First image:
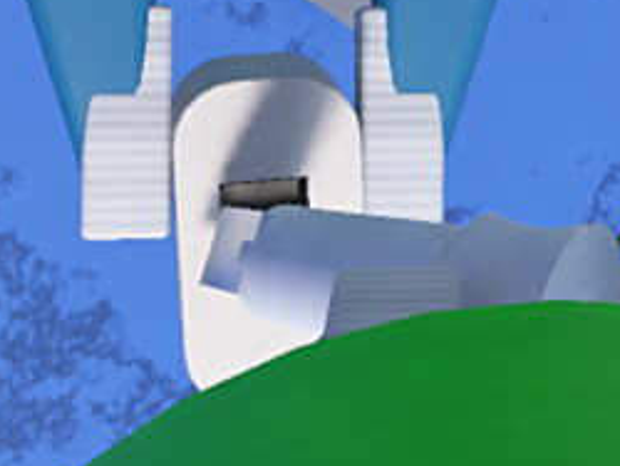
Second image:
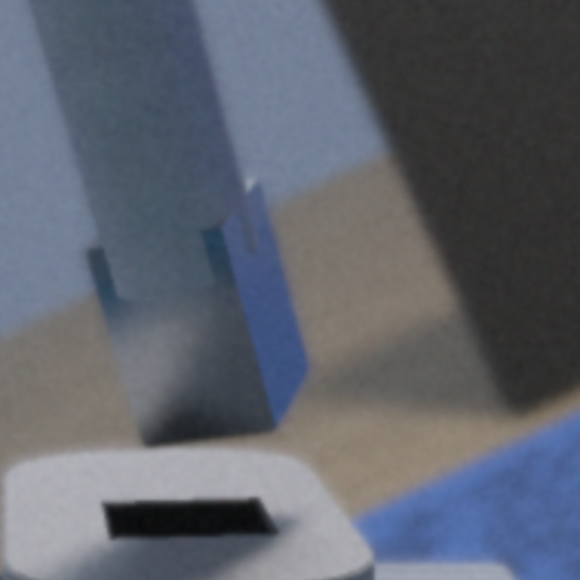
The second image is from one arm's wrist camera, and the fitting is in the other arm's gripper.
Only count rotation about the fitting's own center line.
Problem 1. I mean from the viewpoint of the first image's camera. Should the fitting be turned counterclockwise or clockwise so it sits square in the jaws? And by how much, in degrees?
Counterclockwise, 18.8°
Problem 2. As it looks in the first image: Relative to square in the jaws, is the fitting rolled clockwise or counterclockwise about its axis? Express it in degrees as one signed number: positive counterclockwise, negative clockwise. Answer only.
-18.8
